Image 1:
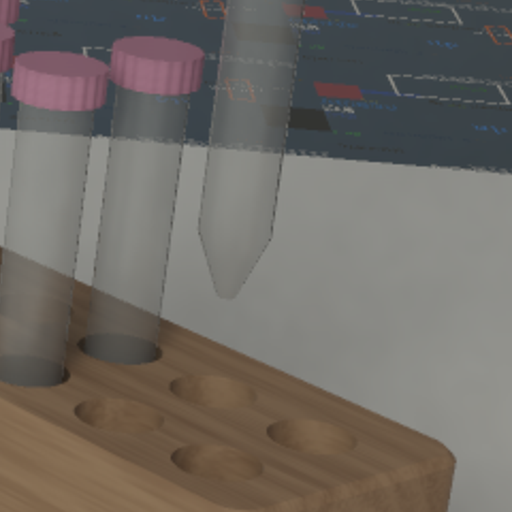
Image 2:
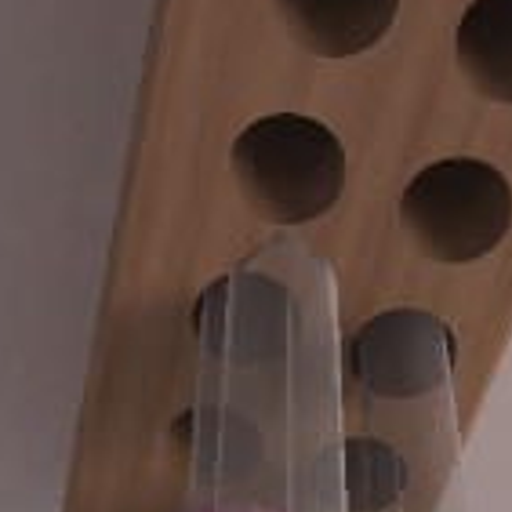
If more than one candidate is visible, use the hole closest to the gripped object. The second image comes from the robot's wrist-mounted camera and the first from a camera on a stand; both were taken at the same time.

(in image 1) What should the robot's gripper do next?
It's lined up and straight, so push it straight in.
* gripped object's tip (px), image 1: (226, 296)
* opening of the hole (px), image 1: (213, 391)
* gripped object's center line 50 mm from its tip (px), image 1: (263, 24)
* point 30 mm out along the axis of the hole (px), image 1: (235, 234)
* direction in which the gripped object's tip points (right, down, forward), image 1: [-0.08, 0.91, 0.40]
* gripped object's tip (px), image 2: (282, 242)
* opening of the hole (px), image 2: (287, 170)
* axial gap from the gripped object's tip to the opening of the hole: 18.1 mm
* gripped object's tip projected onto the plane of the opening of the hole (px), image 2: (282, 173)
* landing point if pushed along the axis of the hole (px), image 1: (212, 390)
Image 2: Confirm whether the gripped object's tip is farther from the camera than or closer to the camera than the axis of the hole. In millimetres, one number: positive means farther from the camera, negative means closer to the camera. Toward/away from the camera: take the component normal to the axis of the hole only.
0.5
